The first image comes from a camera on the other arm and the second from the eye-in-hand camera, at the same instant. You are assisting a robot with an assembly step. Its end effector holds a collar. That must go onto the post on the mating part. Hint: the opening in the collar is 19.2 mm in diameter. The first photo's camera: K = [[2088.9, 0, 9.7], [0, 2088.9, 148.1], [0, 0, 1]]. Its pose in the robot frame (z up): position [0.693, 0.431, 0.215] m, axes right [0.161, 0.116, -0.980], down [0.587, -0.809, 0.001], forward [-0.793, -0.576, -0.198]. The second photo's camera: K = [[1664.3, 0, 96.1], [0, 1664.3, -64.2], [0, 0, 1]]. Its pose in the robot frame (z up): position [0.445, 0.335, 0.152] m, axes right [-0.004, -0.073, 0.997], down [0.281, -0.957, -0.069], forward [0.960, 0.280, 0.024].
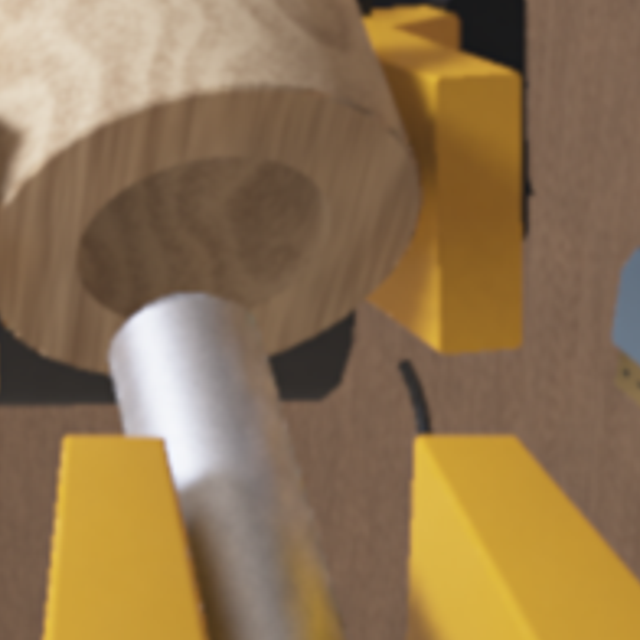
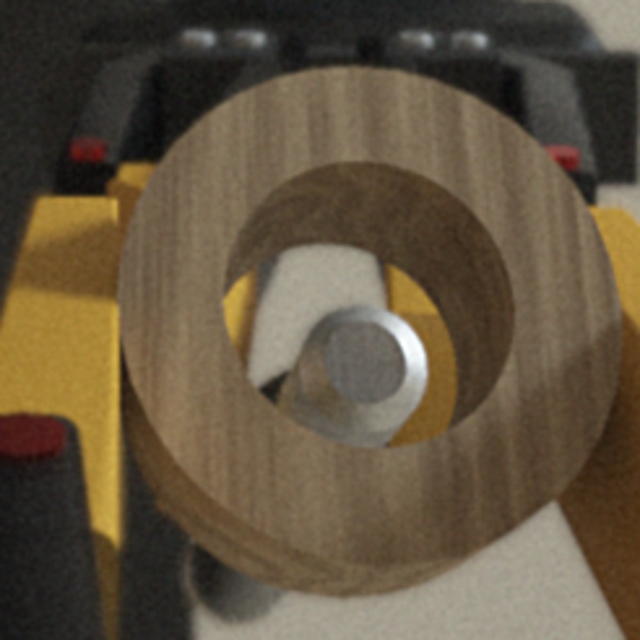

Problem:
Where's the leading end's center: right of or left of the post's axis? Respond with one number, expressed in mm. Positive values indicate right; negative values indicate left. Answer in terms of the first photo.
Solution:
+3.2

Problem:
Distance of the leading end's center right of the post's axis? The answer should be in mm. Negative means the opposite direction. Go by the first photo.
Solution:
+3.2

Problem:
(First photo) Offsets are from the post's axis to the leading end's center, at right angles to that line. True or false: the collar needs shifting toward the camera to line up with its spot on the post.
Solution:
True

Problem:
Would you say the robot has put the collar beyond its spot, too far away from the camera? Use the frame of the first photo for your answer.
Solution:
Yes

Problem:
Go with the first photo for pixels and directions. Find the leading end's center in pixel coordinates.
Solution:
(204, 244)

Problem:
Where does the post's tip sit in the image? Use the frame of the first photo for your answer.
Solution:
(178, 324)

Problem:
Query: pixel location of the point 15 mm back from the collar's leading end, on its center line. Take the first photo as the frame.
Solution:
(164, 99)

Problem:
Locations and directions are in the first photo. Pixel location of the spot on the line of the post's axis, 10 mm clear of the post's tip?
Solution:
(151, 216)

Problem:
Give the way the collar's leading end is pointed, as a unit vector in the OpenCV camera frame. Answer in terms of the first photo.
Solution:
[0.15, 0.73, -0.67]

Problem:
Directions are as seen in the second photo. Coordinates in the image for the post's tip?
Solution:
(365, 361)

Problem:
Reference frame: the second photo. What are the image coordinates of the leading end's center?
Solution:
(331, 367)

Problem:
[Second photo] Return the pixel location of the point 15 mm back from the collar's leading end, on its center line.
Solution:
(358, 317)

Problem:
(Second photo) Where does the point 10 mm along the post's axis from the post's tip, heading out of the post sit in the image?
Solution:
(384, 331)

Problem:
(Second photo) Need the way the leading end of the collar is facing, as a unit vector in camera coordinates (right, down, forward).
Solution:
[0.00, 0.46, 0.89]

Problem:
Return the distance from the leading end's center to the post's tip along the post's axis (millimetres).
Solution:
9.2 mm

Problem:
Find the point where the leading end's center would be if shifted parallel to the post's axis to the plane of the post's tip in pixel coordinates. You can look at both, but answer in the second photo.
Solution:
(317, 393)

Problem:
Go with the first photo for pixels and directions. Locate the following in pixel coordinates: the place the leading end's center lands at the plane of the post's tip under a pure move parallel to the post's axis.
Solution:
(230, 342)
